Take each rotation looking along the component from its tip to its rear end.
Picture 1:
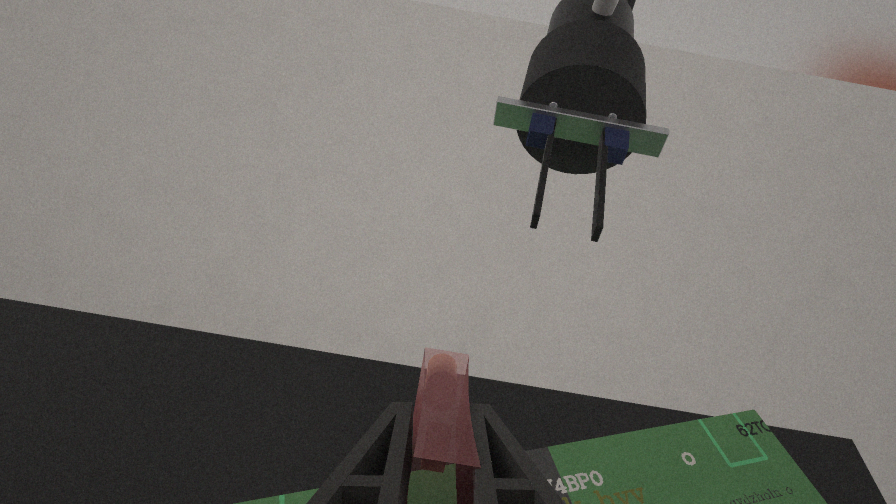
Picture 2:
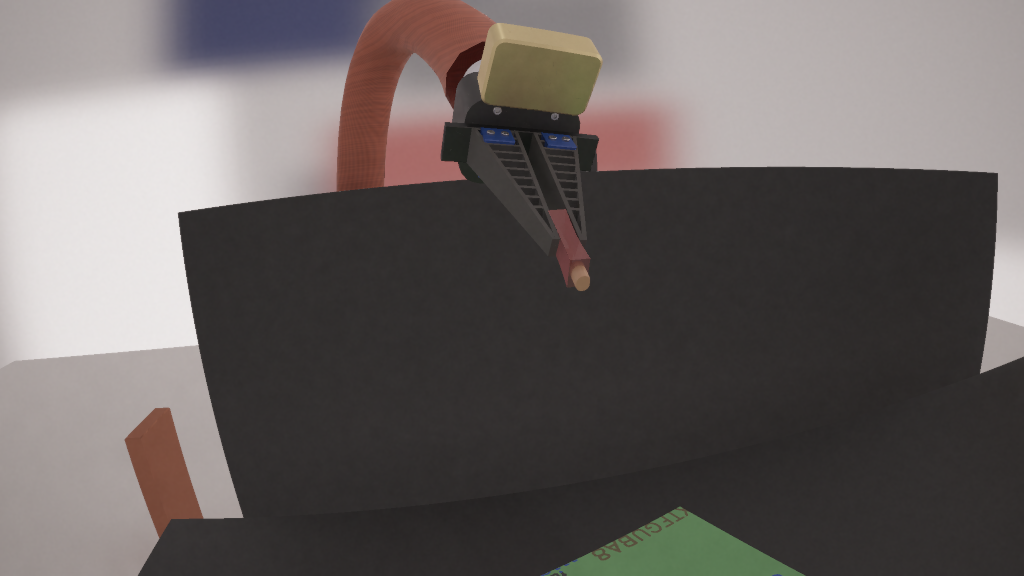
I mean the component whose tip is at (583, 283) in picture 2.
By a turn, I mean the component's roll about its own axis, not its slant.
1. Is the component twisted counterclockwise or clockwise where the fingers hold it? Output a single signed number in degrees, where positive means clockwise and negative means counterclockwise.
-8

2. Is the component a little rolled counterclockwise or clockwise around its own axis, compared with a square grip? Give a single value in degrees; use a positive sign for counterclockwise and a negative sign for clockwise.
8
